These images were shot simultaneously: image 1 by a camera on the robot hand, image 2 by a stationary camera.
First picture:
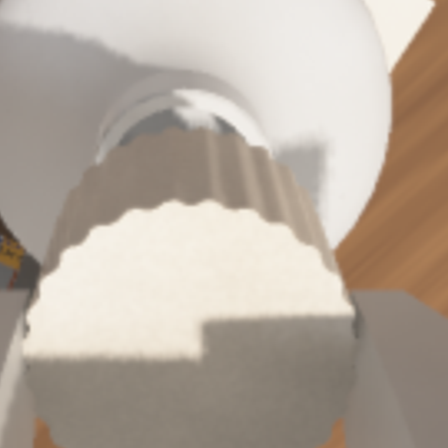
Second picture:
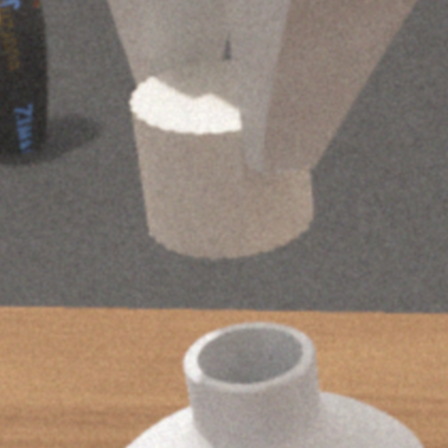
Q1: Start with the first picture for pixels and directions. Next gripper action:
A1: It's lined up and straight, so slide it straight on.
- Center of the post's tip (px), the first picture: (182, 184)
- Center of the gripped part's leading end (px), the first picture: (187, 263)
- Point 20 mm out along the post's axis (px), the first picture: (184, 227)
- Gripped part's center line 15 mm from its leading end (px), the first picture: (189, 311)
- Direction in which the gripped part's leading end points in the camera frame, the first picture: [0.01, -0.46, 0.89]
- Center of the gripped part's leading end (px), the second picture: (231, 218)
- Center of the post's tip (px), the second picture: (249, 355)
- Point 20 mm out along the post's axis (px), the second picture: (239, 275)
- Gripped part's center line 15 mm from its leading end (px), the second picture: (223, 153)
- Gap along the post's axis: 33.9 mm
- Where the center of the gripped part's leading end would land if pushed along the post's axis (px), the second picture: (248, 354)
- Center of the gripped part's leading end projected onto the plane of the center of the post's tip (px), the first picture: (184, 183)

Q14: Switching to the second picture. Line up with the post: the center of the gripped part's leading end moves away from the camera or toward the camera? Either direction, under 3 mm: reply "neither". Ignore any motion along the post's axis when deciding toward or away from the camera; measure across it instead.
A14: neither
